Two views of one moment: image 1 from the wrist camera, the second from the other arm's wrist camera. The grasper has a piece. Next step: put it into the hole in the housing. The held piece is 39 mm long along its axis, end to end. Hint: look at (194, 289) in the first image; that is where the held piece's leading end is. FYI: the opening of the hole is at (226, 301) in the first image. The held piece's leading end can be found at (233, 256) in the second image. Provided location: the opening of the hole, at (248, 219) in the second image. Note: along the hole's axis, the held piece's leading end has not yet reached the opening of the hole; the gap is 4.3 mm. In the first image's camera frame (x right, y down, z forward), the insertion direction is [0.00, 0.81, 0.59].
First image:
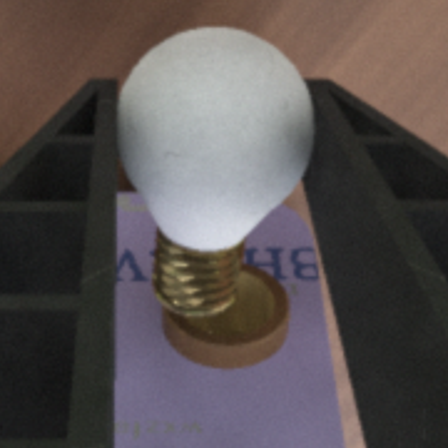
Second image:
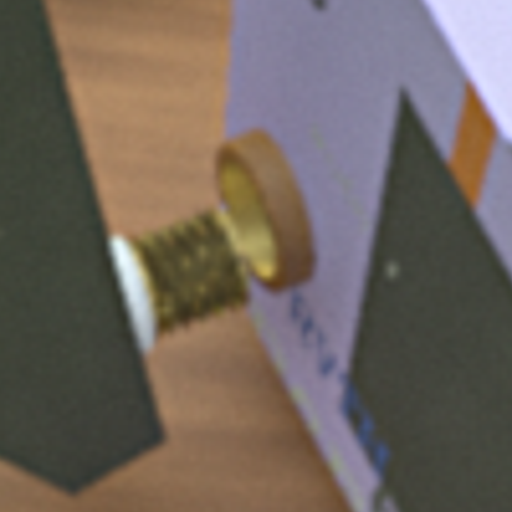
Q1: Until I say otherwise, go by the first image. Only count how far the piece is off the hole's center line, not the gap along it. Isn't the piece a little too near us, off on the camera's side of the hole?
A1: Yes
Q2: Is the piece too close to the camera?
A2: Yes.
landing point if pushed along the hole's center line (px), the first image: (193, 312)
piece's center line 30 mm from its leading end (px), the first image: (217, 105)
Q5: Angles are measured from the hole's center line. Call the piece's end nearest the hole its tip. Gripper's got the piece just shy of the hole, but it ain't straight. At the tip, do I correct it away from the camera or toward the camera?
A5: Away
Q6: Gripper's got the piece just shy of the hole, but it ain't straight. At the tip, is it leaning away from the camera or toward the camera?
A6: Toward
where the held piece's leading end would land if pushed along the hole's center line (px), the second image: (267, 242)
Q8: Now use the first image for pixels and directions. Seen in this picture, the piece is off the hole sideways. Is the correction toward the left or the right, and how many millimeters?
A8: Toward the right, 5 mm
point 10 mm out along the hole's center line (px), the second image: (169, 252)
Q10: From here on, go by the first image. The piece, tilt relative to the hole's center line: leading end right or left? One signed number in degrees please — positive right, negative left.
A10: -4
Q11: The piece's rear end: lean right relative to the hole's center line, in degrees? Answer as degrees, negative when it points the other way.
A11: 4
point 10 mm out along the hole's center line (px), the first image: (230, 247)
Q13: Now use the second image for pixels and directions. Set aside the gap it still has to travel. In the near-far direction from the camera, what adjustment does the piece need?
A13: Move it farther from the camera.
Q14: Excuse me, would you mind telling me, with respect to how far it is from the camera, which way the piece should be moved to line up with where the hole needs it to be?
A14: Farther from the camera
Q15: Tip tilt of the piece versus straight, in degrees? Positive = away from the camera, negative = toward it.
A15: -4°
